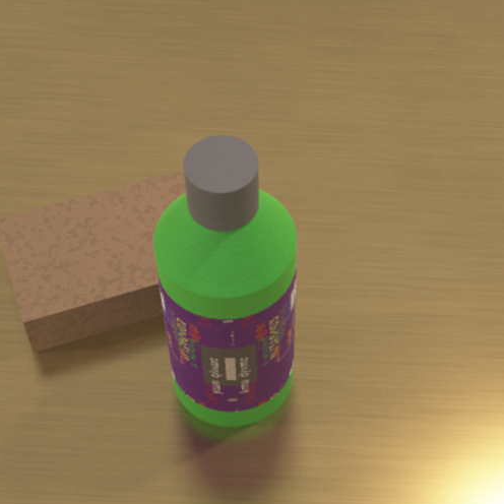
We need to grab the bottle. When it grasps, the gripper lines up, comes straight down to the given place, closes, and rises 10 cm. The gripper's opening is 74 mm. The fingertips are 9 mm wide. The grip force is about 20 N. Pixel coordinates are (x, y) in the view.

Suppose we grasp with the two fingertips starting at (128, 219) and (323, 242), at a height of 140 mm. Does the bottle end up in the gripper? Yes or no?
No
